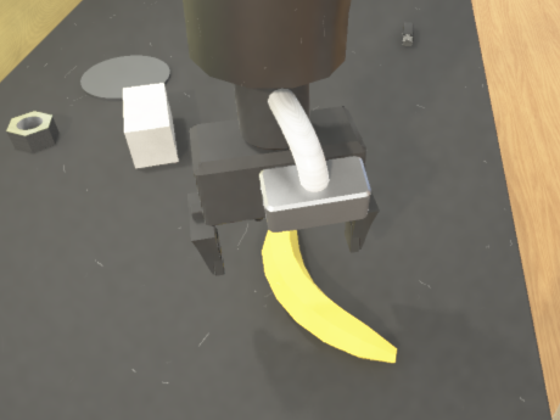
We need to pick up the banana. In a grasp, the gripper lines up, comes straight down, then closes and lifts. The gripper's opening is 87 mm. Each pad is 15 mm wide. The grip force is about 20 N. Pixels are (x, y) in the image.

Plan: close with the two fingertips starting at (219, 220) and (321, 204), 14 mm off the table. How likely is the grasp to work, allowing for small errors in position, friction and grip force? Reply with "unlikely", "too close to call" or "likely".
unlikely
